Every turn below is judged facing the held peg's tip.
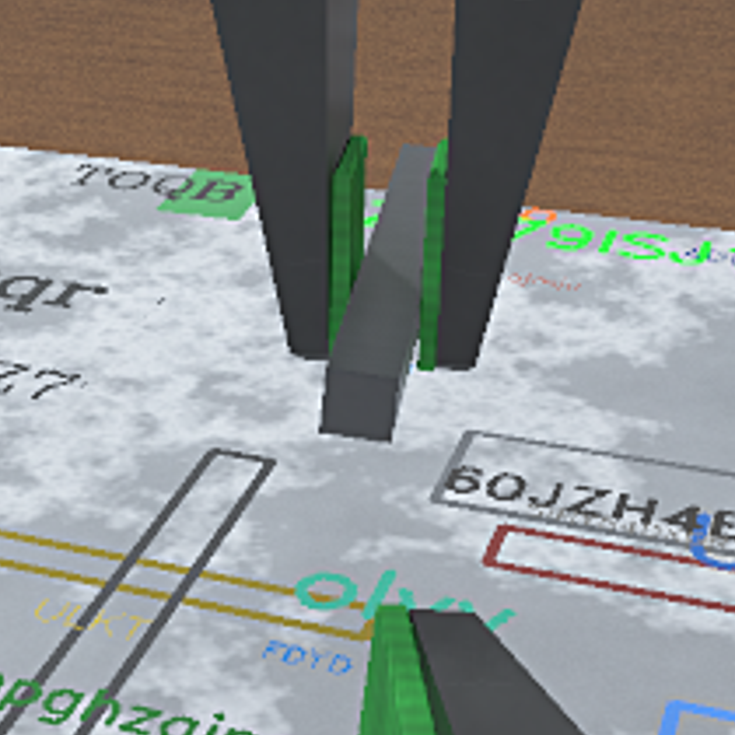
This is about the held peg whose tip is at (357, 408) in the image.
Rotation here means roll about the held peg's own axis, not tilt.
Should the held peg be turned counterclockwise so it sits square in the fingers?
Yes
